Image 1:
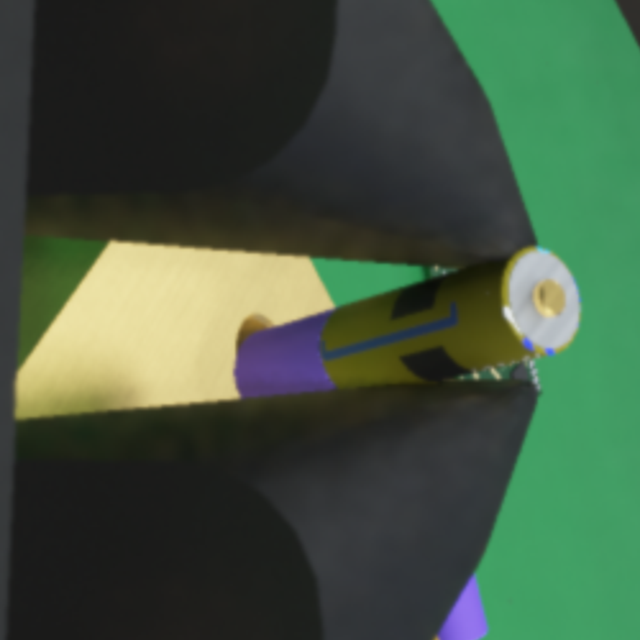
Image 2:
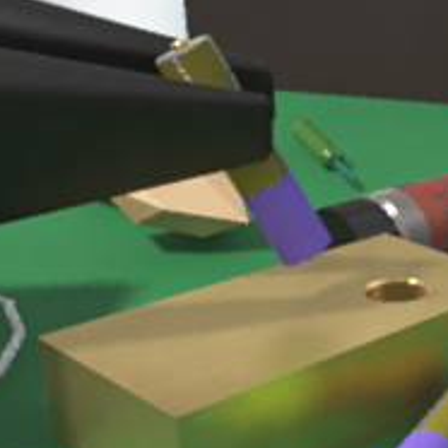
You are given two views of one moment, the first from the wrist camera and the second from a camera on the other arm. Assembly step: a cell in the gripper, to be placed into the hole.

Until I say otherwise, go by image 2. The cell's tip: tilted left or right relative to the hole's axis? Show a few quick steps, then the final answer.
Tip at (308, 252)
30 mm back along its center line: (224, 117)
If it were straight, that would be at (298, 100)
The difference has a component of 74.7 px left
At about 5.68 px/mm, that's 74.7 / 5.68 = 13.2 mm
Its back end leans asin(13.2 / 30) = 26° that way, so its tip points right
Answer: right

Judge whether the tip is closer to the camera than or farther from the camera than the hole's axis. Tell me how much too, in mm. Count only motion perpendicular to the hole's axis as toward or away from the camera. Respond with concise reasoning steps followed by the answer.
Image 2: tip at (308, 252), hole at (396, 290)
Image 1: tip at (271, 374), hole at (264, 365)
Let g be the gap along the axis, d the offset away from image 2's camera, and s the offset to the right in image 2
s ≈ -16.9 mm
In image 2 it looks 7.9 mm out along the axis: 0.93 g + 0.37 d + 0.02 s = 7.9
In image 1 it looks 1.2 mm across the axis (down is positive): -1.0 d + 0.09 s = 1.2
Solving: g = 9.9 mm, d = -2.7 mm
Answer: closer, 2.7 mm

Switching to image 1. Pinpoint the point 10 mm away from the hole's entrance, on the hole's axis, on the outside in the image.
(336, 349)

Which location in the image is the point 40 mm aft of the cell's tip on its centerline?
(516, 307)

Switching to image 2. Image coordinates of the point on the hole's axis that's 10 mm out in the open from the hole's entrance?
(395, 244)

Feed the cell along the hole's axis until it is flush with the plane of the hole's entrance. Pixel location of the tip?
(311, 299)

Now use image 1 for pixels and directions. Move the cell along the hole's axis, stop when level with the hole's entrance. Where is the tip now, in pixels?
(193, 392)
